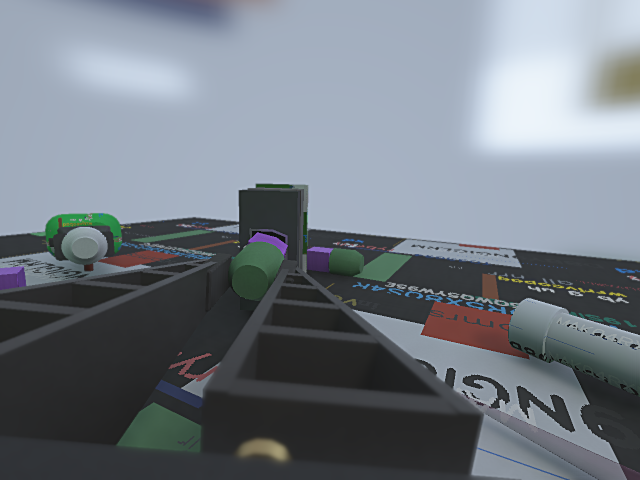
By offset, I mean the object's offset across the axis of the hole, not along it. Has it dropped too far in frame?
Yes
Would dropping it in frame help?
No
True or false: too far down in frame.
True
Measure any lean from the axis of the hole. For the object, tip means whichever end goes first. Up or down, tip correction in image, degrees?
Down 2.9°
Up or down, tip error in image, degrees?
Up 2.9°
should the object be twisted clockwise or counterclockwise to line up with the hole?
counterclockwise
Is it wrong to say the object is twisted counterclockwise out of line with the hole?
Yes
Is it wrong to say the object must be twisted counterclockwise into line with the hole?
No
